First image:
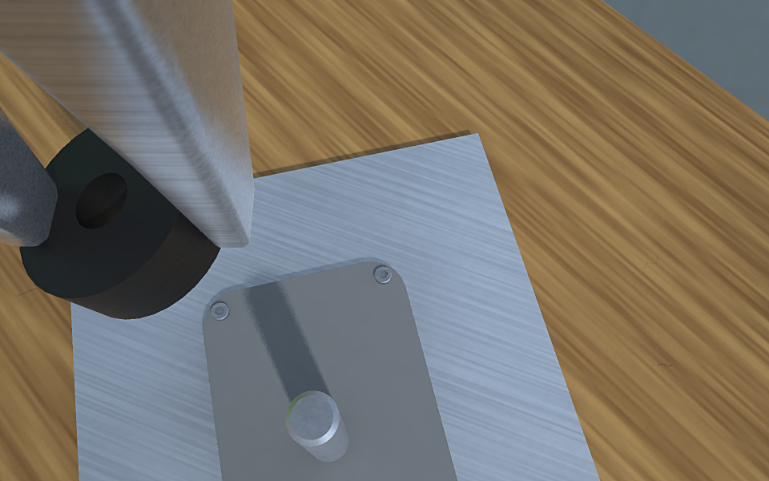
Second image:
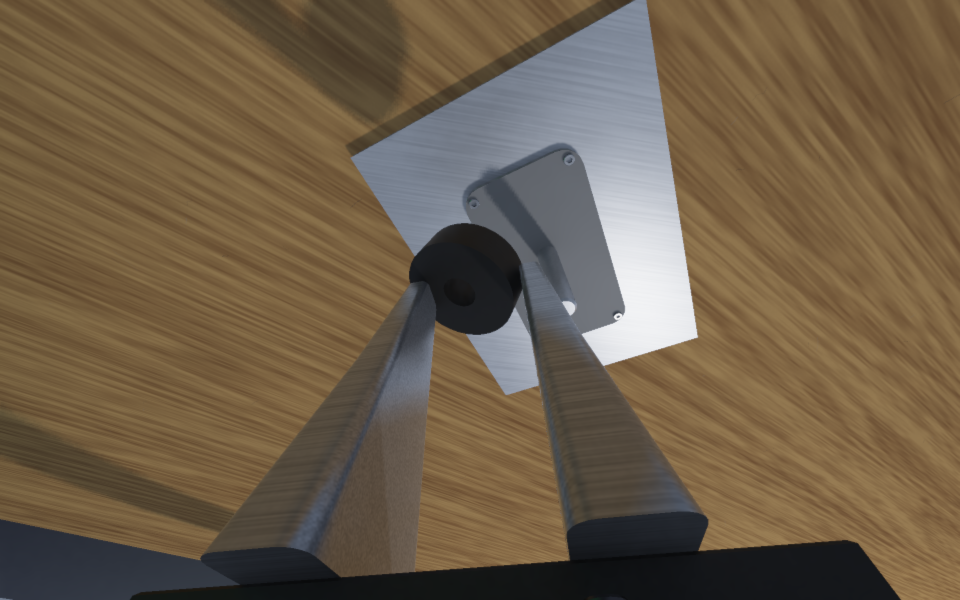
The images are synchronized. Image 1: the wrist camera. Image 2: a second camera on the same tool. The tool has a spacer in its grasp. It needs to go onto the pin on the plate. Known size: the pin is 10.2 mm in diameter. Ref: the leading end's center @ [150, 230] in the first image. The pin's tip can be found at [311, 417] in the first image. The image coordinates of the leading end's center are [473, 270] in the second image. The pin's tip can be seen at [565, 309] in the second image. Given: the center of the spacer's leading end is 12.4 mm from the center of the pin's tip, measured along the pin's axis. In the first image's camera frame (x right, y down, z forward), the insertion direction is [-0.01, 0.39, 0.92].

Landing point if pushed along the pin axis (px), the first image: [170, 254]
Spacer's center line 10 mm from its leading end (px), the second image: [462, 287]
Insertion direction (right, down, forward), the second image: [0.00, -0.58, 0.81]
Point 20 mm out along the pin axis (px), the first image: [299, 400]
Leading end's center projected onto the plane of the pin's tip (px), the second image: [474, 253]
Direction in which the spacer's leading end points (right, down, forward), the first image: [0.33, 0.38, 0.86]
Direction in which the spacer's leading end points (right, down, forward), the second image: [0.34, -0.59, 0.73]
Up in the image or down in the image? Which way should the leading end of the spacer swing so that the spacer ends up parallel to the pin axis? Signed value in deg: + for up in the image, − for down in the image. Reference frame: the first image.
+1
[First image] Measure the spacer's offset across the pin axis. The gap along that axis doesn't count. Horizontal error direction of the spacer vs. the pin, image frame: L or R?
L
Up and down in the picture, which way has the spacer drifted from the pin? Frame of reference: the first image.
Up
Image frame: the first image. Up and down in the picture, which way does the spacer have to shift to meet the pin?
Down
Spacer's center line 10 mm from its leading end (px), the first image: [112, 207]
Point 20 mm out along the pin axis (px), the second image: [575, 342]
